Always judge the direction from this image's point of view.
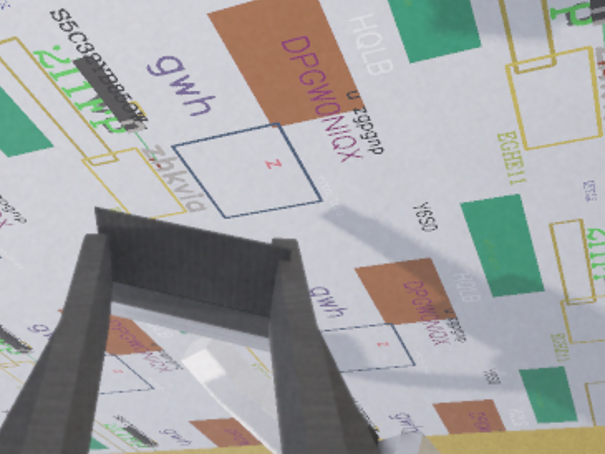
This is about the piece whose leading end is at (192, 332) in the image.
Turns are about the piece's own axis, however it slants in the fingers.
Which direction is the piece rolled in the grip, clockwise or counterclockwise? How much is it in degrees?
15 deg clockwise
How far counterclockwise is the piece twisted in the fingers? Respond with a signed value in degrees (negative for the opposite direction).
-15
